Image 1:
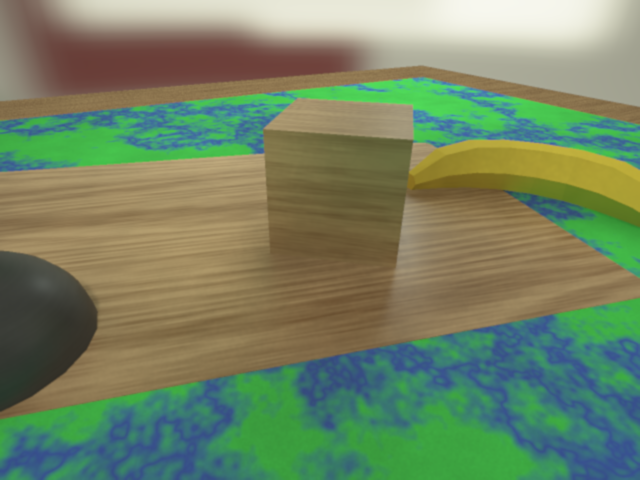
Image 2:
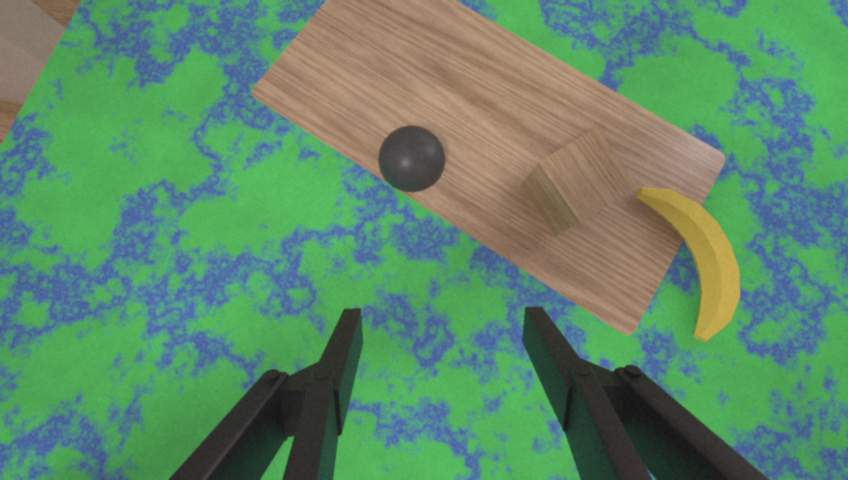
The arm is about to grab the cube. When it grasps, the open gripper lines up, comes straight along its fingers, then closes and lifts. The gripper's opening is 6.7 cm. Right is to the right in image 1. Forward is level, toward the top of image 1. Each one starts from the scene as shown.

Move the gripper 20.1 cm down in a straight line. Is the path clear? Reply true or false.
true

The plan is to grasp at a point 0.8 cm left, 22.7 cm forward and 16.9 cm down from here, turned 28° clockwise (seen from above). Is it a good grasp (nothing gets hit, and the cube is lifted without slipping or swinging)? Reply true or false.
false
